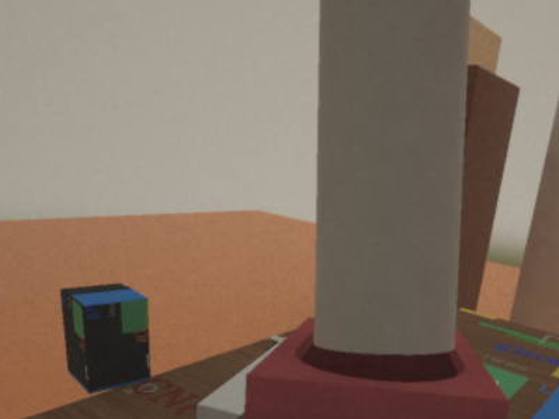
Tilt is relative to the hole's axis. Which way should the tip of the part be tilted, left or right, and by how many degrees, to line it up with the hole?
Left, 3.6 degrees

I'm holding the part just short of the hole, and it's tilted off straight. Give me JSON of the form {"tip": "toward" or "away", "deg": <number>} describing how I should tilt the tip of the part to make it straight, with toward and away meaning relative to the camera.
{"tip": "away", "deg": 4.8}

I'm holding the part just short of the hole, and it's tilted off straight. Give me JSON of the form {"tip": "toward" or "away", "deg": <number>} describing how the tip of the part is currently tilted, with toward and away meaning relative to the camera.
{"tip": "toward", "deg": 4.8}

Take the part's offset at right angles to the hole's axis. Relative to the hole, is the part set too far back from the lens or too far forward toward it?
Too far forward toward the lens, 2.5 mm.
